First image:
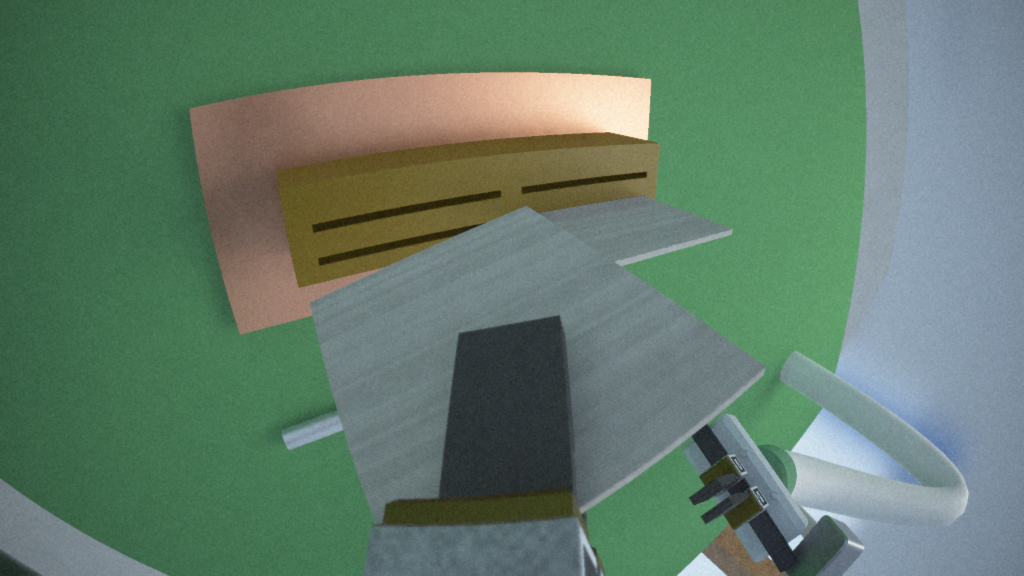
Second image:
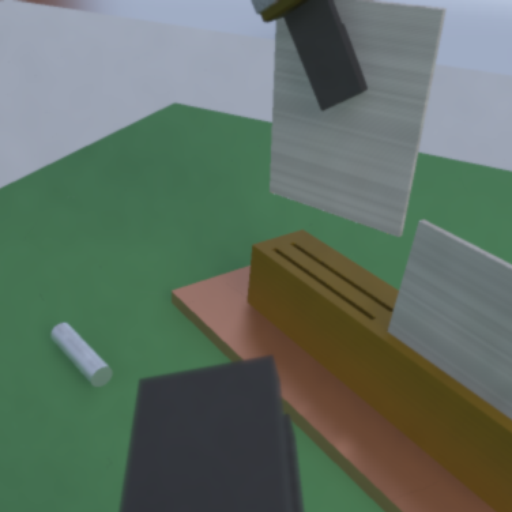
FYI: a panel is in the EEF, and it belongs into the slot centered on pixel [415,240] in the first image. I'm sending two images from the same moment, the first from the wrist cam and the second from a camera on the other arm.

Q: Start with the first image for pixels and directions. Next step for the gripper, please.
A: Swing the panel's tail end 4° toward the top of the picture, pivoting on its leading end. Turn it 14° clockwise, as seen from its tail end. Move the panel 7 mm to the right and 7 mm toward the bottom of the picture. Then push it straight in.
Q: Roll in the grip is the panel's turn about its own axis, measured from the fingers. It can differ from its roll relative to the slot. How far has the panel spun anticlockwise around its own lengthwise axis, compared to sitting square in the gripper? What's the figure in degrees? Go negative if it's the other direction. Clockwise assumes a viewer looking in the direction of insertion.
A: -6
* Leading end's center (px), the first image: (422, 254)
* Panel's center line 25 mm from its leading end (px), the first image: (458, 298)
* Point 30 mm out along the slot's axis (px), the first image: (450, 273)
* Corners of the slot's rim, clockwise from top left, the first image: (318, 258), (500, 220), (500, 227), (320, 266)
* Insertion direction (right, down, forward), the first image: [-0.51, -0.39, 0.77]
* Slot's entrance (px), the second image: (319, 280)
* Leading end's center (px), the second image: (331, 212)
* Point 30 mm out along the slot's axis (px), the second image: (330, 219)
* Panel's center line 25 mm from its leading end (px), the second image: (337, 156)
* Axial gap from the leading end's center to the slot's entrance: 29 mm
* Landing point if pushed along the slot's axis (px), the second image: (320, 269)
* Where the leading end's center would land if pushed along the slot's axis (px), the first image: (392, 224)
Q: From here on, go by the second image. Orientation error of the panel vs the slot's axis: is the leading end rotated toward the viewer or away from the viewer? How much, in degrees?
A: Away, 1°
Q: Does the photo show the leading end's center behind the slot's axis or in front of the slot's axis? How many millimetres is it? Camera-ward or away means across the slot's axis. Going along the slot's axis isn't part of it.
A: Behind, 10 mm
